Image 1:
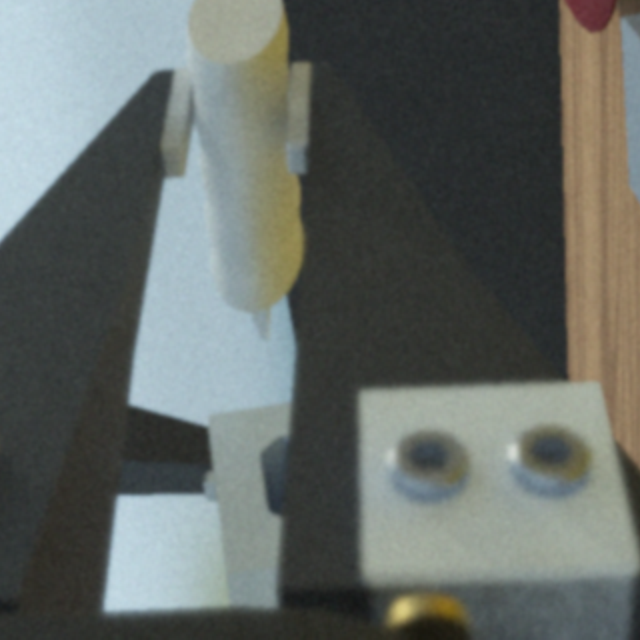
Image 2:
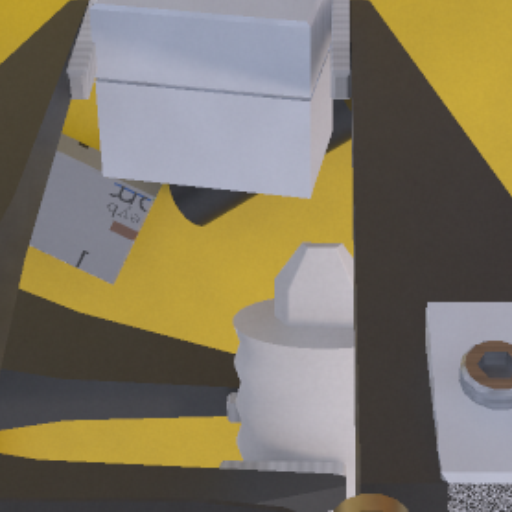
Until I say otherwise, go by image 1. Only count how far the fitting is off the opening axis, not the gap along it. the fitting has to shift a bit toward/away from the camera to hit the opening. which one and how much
toward, 13 mm
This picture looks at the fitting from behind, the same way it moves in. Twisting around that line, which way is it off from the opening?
Clockwise.
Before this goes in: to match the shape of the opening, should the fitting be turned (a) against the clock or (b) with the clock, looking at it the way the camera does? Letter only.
a
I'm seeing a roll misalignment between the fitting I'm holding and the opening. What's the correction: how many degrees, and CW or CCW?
9° CCW
